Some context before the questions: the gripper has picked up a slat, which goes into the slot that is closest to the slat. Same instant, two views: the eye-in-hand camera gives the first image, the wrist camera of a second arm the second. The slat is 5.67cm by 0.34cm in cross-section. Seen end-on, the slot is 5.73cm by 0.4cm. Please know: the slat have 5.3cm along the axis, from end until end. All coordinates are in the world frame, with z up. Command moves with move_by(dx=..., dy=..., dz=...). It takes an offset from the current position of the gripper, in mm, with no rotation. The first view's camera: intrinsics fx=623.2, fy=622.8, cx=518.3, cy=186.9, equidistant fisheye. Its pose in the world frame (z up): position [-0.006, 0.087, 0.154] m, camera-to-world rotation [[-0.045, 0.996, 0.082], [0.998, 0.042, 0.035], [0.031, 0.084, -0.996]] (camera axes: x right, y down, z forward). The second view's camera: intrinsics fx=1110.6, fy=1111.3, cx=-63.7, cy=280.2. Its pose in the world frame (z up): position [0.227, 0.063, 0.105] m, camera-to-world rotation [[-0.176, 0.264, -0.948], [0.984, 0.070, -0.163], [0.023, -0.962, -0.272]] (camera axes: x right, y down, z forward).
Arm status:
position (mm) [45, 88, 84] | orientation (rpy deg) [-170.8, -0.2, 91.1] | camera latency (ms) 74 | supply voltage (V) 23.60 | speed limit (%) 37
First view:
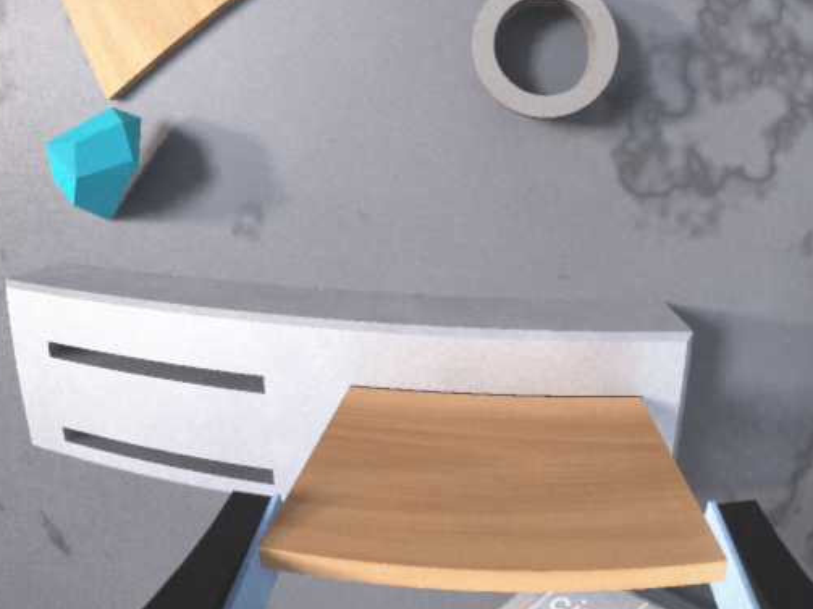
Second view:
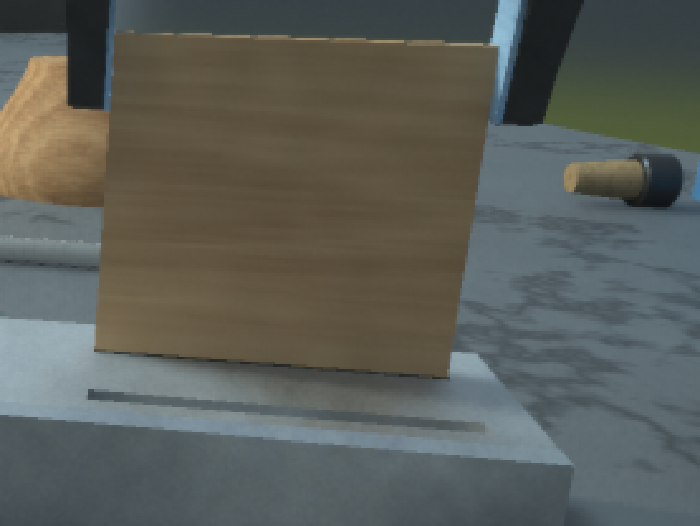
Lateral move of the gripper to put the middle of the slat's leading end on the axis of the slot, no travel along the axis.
move_by(dx=0, dy=0, dz=0)

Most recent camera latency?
74 ms
